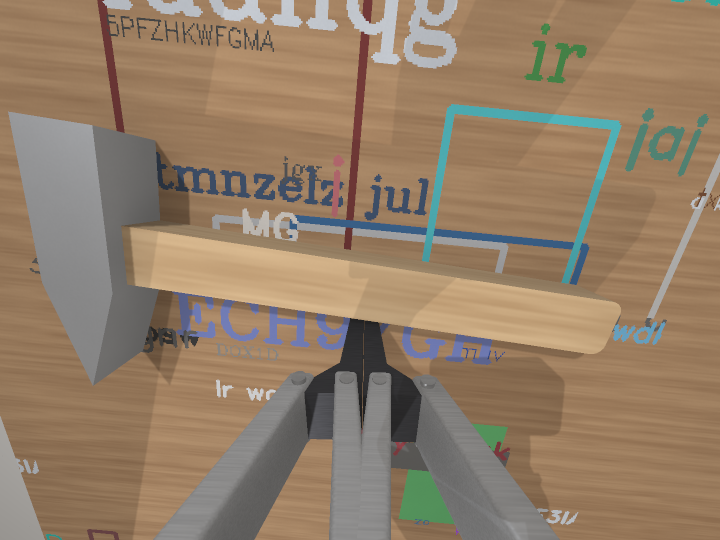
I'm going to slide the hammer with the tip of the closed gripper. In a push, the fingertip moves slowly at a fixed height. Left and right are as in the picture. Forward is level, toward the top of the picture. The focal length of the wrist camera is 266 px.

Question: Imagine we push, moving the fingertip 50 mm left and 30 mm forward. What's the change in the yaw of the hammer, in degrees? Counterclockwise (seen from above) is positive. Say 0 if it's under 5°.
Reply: 16
